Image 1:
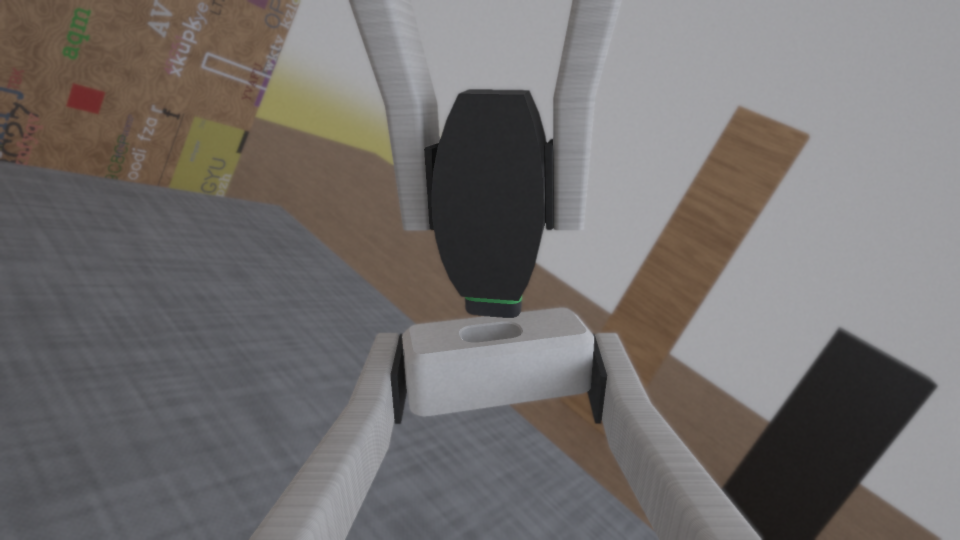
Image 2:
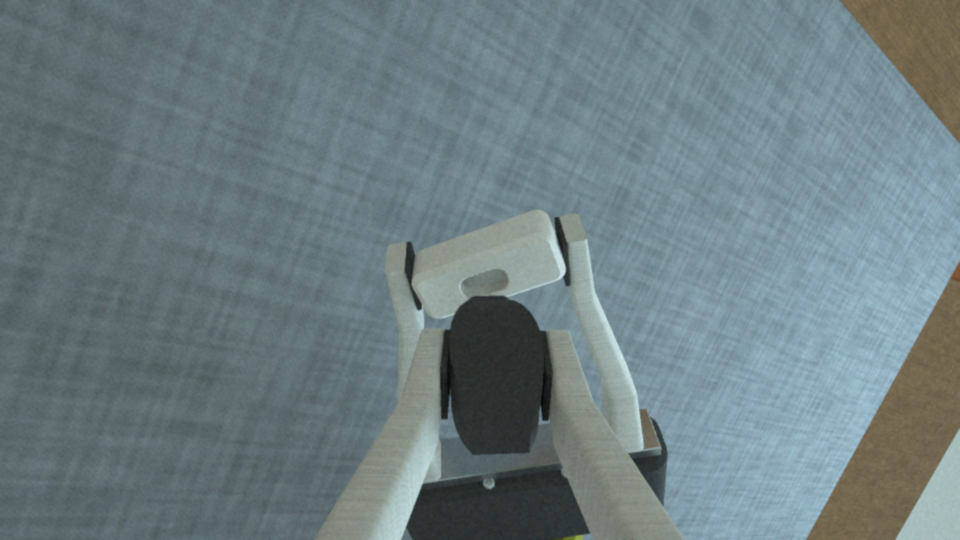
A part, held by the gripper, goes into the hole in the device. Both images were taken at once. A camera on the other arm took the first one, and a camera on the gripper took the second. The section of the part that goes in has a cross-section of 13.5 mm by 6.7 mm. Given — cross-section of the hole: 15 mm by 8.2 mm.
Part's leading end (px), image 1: (493, 310)
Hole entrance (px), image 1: (490, 331)
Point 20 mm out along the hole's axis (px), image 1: (489, 256)
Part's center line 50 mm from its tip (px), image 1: (495, 94)
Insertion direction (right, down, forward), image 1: [0.02, 0.93, 0.37]
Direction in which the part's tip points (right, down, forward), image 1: [0.00, 0.93, 0.36]
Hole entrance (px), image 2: (484, 284)
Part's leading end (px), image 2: (488, 304)
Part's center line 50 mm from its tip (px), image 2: (501, 435)
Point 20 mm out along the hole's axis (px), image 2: (486, 325)
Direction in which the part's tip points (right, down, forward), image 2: [-0.05, -0.53, 0.84]
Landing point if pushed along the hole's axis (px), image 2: (487, 290)
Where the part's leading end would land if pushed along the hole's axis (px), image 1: (493, 336)

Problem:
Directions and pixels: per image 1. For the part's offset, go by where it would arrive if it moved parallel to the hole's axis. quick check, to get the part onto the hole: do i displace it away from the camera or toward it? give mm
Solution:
away from the camera, 2.5 mm

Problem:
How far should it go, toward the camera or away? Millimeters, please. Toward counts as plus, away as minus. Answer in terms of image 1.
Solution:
-2.5 mm

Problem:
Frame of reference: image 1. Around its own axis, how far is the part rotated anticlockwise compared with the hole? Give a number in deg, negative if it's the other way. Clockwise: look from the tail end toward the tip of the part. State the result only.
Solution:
-22

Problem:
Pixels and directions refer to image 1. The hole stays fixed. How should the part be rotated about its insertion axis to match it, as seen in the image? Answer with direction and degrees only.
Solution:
counterclockwise 22 degrees

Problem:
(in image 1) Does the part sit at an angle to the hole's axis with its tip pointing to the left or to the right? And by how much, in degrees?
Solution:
Left, 1°

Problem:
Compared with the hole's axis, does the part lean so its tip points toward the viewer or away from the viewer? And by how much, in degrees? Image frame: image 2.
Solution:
0°

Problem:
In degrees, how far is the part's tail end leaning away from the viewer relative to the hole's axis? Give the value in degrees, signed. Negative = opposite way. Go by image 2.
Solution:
0
